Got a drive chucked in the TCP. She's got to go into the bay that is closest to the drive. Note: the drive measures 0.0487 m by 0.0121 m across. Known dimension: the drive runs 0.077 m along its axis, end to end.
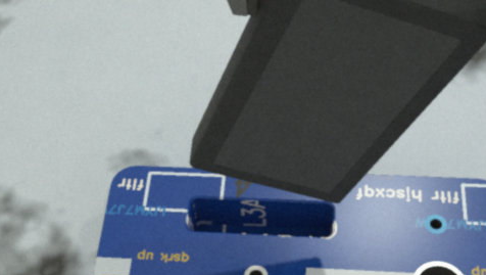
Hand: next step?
Tilt the drive's top 21 deg left, pivoting on its leading end. Move the drive 2.7 mm left and 4.2 mm farther from the camera. Then slide it straight in.

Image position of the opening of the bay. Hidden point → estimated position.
[260, 216]

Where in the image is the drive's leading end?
[267, 170]

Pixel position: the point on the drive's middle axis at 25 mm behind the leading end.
[300, 122]

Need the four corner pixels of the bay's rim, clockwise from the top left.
[191, 196], [333, 202], [332, 236], [186, 230]

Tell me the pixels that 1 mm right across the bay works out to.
2.9

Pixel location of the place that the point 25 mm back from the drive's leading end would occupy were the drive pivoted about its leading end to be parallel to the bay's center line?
[267, 117]

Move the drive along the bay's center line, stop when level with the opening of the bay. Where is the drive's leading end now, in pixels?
[268, 226]

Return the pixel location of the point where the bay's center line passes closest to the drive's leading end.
[258, 159]

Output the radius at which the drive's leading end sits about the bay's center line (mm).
5.0
